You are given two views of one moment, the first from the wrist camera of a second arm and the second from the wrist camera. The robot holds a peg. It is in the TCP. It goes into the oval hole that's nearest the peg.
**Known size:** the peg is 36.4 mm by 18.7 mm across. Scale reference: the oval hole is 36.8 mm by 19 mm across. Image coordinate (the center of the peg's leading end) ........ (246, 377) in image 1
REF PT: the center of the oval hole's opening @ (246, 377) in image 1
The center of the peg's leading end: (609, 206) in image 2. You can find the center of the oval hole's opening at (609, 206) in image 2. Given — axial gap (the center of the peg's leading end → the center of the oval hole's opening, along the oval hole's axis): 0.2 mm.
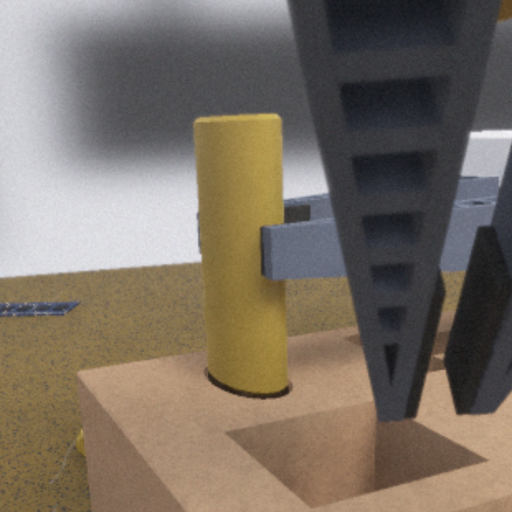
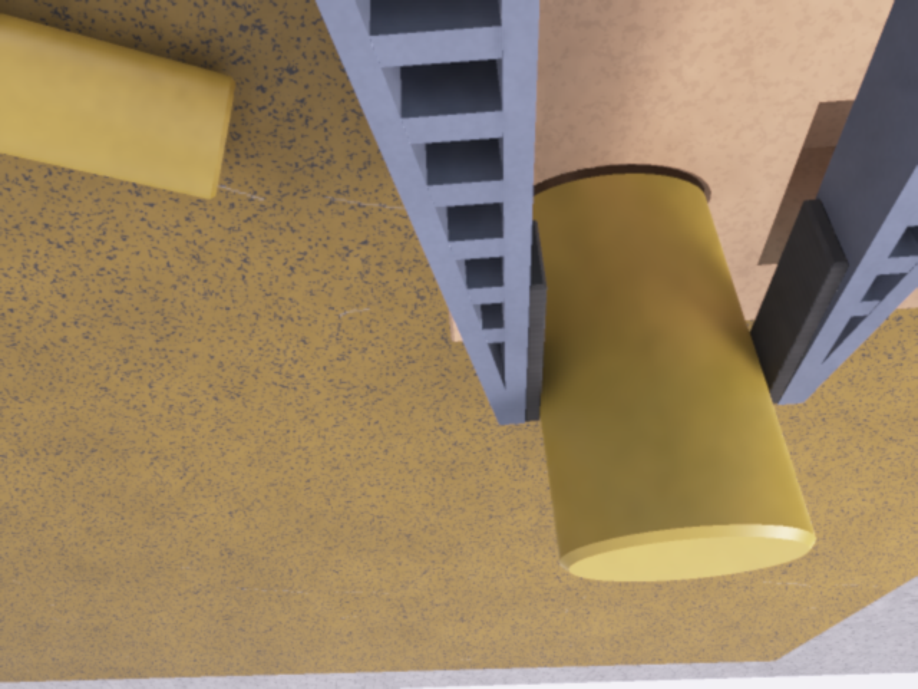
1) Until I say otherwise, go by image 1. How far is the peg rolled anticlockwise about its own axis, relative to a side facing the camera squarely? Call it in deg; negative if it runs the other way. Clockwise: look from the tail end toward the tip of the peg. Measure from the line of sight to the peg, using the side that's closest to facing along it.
23.5
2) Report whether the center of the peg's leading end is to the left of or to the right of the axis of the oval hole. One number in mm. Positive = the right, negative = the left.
-0.1
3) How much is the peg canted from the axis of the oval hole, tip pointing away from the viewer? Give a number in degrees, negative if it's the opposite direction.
0.1
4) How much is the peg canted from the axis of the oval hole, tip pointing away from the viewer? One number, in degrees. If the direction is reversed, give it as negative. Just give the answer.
0.1
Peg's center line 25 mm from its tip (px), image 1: (242, 290)
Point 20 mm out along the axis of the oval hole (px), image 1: (243, 308)
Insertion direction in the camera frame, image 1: [0.03, 0.95, 0.30]
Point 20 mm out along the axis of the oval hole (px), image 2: (627, 286)
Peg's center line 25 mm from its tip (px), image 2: (632, 309)
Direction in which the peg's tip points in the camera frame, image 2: [-0.06, -0.82, 0.57]
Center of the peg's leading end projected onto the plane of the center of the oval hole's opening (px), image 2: (609, 206)
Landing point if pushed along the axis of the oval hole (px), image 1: (246, 377)
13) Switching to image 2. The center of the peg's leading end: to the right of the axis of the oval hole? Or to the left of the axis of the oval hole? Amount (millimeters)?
0.1 mm left
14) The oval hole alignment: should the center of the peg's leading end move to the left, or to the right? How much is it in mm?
0.1 mm right
